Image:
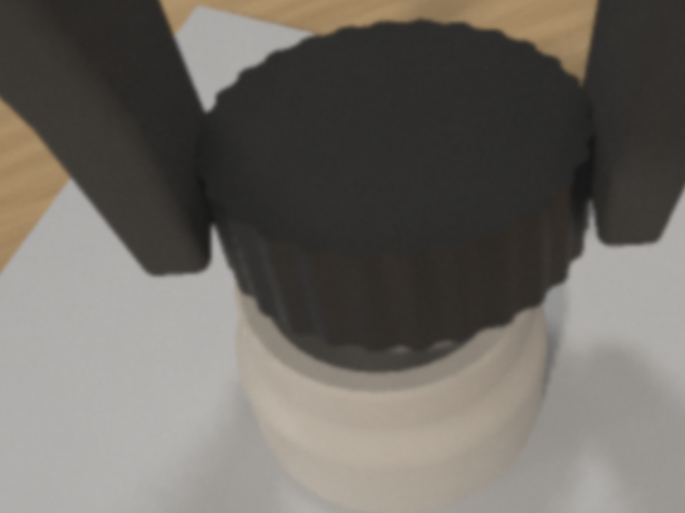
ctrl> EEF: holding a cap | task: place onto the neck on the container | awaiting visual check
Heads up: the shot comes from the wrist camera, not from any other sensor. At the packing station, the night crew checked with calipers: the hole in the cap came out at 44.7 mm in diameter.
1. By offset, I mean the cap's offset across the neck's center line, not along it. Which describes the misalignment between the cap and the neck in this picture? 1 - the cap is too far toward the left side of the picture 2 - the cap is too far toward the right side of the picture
2
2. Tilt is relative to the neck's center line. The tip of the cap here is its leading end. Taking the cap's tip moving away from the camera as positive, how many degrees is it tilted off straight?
-9°
